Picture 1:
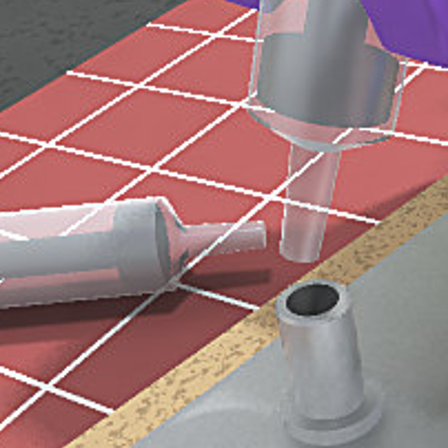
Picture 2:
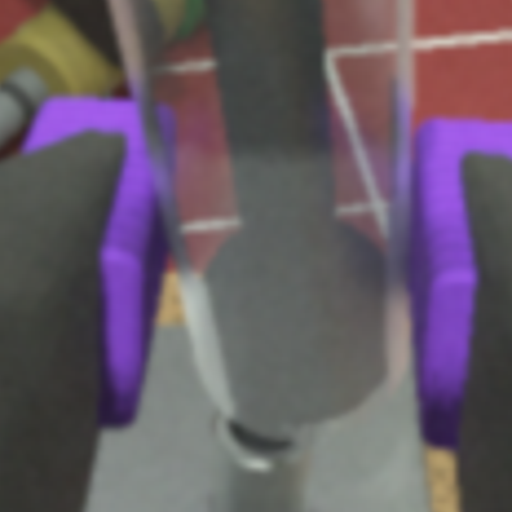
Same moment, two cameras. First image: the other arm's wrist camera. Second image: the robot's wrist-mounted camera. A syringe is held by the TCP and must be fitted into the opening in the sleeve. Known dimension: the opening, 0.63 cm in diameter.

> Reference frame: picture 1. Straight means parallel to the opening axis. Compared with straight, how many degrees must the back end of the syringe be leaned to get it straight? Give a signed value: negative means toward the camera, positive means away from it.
-7°
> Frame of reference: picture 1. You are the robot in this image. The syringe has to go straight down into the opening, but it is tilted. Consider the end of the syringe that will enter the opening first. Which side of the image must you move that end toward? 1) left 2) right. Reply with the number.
2
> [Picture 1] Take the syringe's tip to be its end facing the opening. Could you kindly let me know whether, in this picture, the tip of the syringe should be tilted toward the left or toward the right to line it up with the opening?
The tip should be tilted toward the right.
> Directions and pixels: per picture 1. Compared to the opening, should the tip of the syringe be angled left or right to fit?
Right.
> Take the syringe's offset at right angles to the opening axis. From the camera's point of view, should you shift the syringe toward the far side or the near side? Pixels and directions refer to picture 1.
The near side
